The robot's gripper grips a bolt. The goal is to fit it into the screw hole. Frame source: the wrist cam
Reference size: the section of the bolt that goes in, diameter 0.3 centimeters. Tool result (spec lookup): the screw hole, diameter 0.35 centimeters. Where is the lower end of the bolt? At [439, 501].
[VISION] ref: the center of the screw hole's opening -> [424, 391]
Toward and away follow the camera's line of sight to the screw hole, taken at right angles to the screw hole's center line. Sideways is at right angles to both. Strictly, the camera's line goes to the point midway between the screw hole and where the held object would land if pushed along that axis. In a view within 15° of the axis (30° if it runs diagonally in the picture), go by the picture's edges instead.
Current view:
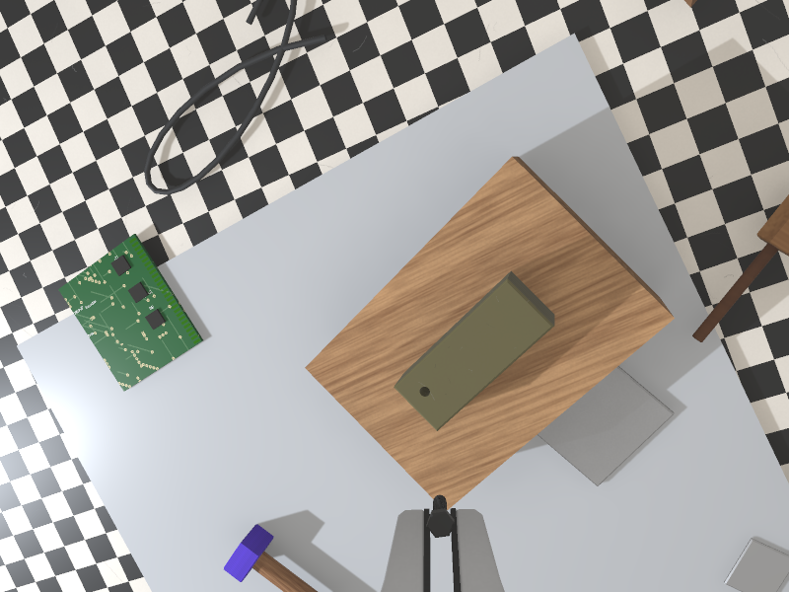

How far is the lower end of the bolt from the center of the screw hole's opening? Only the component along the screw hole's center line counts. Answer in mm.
76 mm

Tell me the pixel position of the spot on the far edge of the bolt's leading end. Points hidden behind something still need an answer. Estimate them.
[437, 507]

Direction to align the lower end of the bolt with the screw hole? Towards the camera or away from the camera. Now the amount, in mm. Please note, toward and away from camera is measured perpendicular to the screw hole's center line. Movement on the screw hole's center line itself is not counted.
Away, 9 mm

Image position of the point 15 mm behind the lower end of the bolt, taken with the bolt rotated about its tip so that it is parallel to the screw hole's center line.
[427, 537]

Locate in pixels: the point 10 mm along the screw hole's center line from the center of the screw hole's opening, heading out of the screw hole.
[418, 401]

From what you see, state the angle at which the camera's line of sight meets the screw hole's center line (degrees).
22°

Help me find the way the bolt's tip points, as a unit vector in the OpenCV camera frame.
[0.05, 0.07, 1.00]

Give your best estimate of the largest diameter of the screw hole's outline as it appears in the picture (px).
11 px

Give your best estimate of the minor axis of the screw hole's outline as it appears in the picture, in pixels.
10 px

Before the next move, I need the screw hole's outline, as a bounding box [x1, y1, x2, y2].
[419, 386, 429, 396]

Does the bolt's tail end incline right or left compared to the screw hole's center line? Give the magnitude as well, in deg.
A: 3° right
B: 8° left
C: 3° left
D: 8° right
A

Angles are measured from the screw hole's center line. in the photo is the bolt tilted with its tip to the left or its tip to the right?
left

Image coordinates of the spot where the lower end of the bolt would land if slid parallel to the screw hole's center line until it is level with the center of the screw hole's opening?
[479, 390]

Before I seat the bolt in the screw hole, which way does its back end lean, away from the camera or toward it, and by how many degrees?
Toward the camera, by 18 degrees.

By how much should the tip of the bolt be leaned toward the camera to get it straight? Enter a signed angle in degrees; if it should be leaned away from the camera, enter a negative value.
18°

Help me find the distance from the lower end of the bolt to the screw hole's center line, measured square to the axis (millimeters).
18 mm

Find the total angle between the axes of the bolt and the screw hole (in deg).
18°
